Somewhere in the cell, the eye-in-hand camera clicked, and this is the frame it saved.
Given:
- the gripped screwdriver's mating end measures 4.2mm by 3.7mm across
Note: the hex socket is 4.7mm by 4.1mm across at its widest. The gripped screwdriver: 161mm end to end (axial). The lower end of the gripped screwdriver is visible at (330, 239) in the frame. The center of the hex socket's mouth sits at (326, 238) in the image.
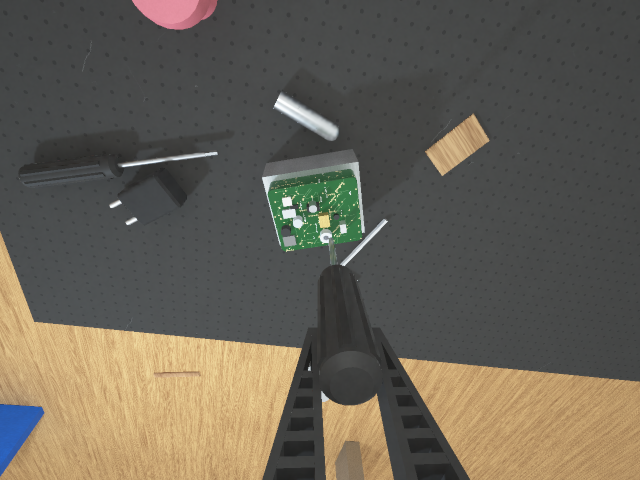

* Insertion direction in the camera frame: [-0.04, -0.53, 0.85]
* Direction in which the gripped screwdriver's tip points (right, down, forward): [0.00, -0.25, 0.97]
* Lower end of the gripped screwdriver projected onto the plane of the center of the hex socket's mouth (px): (330, 235)
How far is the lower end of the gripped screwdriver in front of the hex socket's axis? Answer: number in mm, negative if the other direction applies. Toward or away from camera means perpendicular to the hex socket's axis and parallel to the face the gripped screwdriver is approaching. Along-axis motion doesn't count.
2
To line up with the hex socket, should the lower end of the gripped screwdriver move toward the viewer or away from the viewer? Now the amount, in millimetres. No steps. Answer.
2 mm away
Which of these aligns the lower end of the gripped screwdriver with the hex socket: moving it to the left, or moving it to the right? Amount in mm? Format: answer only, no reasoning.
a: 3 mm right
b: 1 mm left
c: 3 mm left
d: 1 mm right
c
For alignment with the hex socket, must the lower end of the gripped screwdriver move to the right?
No
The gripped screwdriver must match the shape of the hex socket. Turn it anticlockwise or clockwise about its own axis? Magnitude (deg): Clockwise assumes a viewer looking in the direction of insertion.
Unclear from this view: somewhere between 15° clockwise and 36° anticlockwise. A closer look or another angle would help.
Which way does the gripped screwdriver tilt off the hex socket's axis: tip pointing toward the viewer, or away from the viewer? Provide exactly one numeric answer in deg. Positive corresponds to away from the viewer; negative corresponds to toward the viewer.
18
